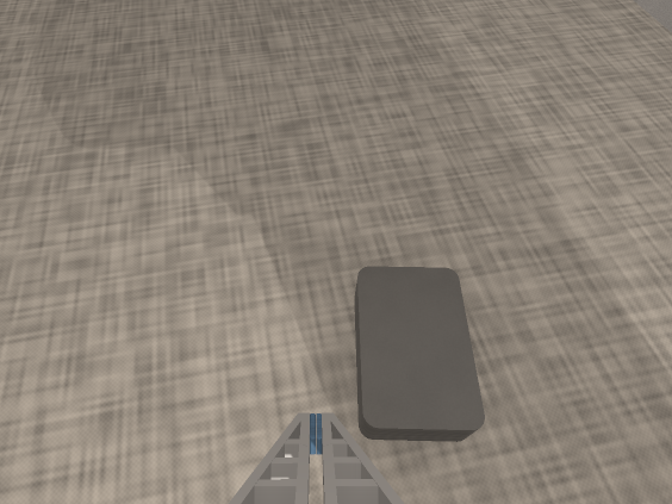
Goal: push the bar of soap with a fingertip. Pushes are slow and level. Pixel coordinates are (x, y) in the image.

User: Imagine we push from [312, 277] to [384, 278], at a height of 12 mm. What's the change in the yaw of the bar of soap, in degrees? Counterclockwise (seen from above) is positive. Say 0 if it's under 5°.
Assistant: -24
